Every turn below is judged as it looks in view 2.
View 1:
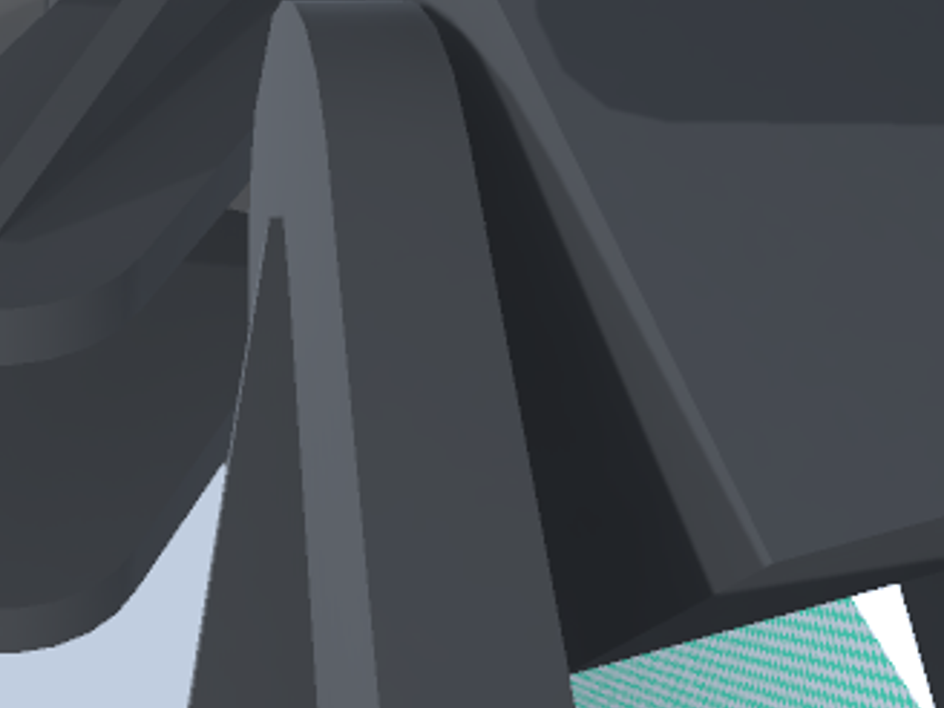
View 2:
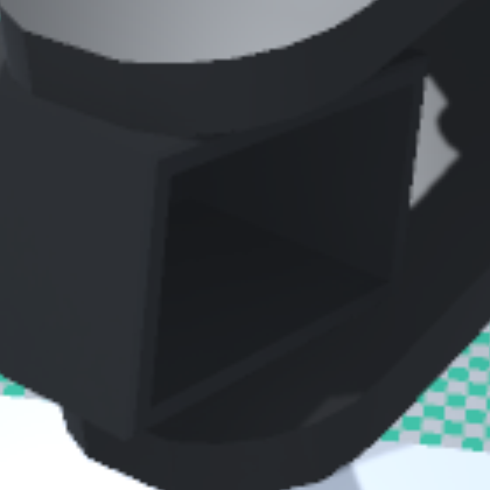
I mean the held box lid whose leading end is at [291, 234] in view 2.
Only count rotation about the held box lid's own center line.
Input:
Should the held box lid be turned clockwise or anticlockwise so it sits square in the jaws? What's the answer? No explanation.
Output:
Anticlockwise
